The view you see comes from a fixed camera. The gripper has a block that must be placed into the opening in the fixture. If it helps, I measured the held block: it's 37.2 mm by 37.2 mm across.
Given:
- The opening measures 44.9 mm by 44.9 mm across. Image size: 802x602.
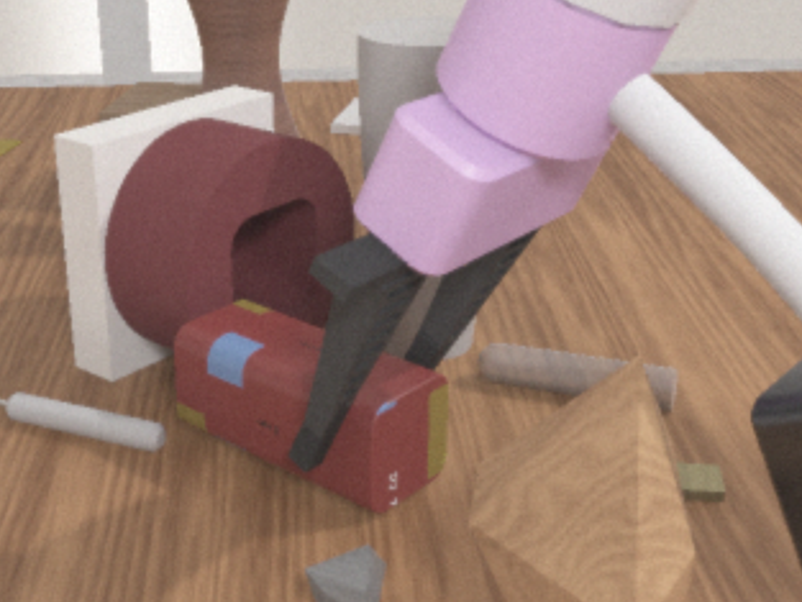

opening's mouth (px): (276, 266)
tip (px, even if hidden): (215, 360)
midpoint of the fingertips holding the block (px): (353, 430)
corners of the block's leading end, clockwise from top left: (173, 329), (251, 295), (253, 388), (178, 426)
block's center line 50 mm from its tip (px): (323, 406)
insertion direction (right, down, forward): [-0.75, -0.23, 0.62]
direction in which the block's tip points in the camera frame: [-0.74, -0.24, 0.62]
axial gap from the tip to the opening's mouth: 6.3 mm
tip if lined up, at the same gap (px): (289, 270)
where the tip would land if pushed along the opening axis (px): (202, 355)
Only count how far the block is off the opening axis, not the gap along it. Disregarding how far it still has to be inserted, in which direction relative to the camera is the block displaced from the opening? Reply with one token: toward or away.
toward
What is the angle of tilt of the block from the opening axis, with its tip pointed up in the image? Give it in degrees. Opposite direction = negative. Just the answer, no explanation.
1
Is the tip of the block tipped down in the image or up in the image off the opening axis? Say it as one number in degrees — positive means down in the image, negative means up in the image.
-1
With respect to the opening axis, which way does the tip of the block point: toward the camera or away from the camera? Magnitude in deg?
0 degrees
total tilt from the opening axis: 1 degree
